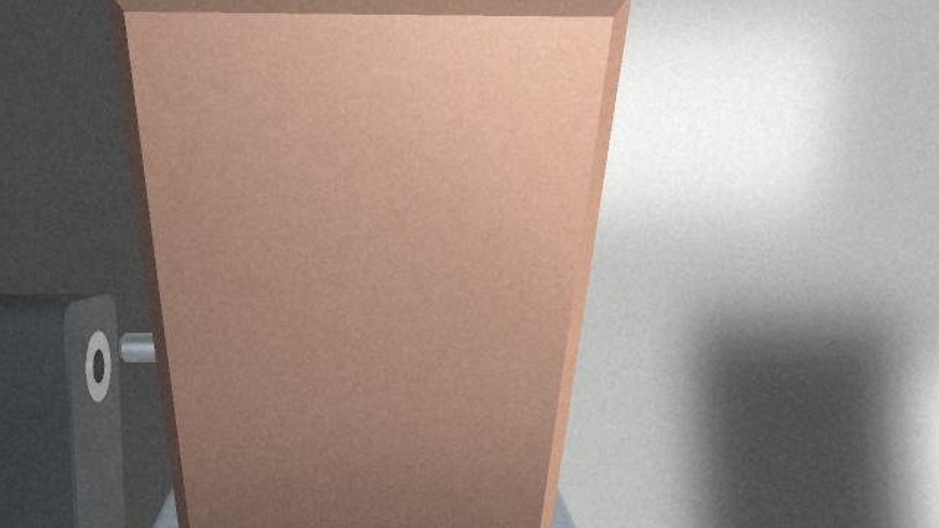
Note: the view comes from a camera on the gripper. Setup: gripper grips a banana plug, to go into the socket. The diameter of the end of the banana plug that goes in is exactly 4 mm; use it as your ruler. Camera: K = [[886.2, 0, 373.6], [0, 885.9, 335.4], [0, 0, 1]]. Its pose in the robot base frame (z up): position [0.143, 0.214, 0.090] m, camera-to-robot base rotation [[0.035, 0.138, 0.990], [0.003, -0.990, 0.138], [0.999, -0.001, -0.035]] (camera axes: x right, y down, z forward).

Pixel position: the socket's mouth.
x=98, y=366

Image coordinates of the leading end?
x=121, y=347

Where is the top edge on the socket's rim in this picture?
x=98, y=349

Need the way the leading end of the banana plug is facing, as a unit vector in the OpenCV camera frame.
[-1.00, -0.01, -0.01]

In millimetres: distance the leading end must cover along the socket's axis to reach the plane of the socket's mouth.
3.5 mm

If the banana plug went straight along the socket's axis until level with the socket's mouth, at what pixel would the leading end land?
x=96, y=347

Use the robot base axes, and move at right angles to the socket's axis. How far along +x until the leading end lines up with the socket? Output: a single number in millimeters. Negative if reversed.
1.2

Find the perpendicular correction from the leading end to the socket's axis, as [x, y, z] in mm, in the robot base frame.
[1.2, -2.5, 0.0]

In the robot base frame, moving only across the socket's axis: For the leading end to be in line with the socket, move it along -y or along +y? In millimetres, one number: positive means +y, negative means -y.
-2.5

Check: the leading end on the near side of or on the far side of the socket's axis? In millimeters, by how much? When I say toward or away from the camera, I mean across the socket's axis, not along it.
Near side, 0.9 mm

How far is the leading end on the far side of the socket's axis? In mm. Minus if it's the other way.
-0.9

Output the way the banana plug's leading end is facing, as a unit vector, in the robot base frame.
[-0.04, 0.00, -1.00]

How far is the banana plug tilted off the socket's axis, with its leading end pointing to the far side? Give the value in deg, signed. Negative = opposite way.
-2.5

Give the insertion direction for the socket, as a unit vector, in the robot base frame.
[0.00, 0.00, -1.00]

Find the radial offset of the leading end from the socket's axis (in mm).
2.8 mm
